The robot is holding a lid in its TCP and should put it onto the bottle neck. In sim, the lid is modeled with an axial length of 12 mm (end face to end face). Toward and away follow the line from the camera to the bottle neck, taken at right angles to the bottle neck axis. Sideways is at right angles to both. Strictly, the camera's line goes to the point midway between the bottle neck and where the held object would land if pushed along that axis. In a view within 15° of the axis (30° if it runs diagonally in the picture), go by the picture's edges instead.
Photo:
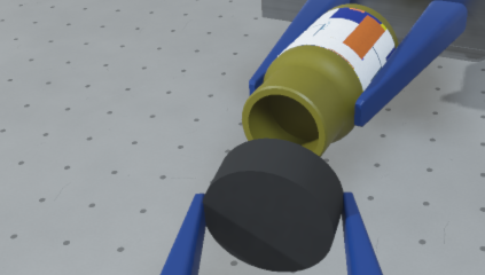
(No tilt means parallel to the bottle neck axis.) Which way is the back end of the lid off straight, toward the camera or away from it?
Away from the camera, by 2°.
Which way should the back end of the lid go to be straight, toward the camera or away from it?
Toward the camera, by 2°.
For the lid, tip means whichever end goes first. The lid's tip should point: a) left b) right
b
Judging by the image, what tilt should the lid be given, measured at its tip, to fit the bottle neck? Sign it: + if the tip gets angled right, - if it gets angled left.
10°
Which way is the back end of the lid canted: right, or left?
It's canted right.
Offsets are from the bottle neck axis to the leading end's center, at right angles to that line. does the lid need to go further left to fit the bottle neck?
yes
